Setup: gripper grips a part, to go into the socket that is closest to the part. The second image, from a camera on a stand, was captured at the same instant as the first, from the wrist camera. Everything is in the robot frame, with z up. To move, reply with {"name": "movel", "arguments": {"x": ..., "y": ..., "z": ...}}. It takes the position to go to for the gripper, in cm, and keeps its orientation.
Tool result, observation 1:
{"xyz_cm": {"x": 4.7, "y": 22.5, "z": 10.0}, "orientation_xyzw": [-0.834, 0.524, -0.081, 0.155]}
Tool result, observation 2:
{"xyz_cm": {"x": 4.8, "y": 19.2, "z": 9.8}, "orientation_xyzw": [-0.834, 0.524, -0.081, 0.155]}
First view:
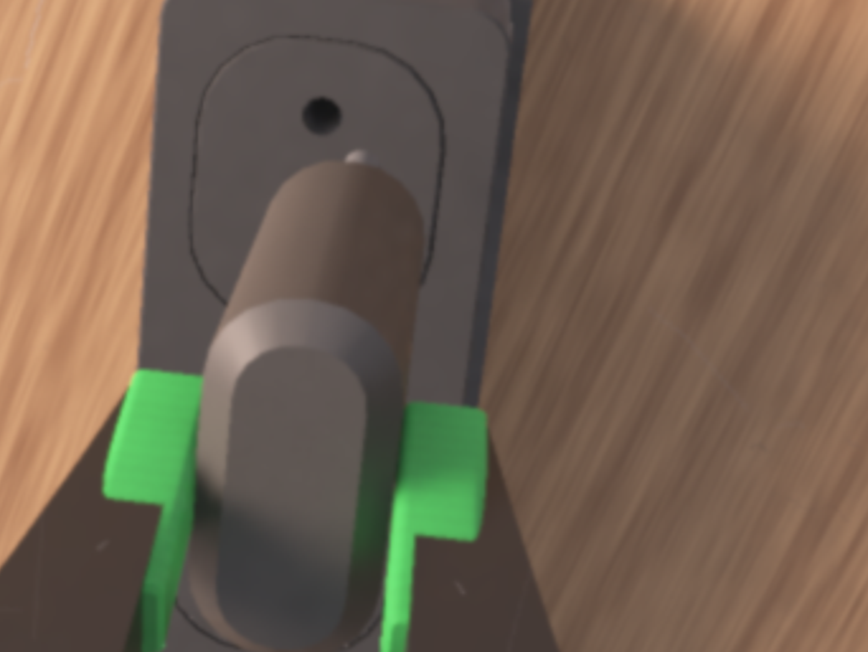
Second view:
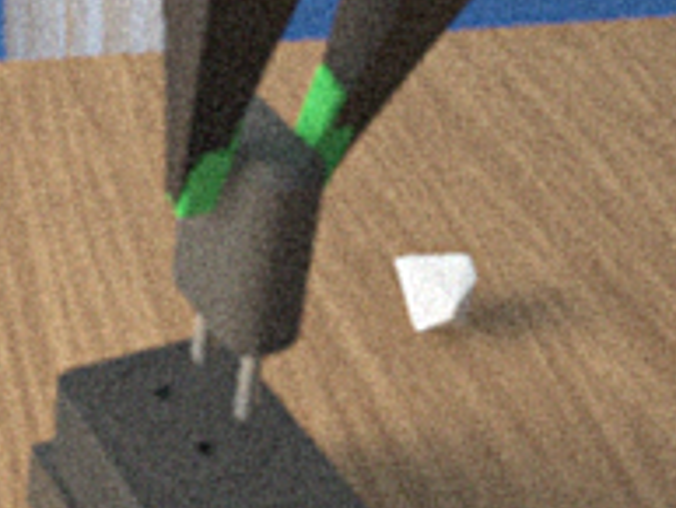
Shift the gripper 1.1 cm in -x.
{"name": "movel", "arguments": {"x": 3.7, "y": 19.2, "z": 9.8}}
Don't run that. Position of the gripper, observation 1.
{"x": 4.7, "y": 22.5, "z": 10.0}
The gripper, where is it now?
{"x": 4.8, "y": 19.2, "z": 9.8}
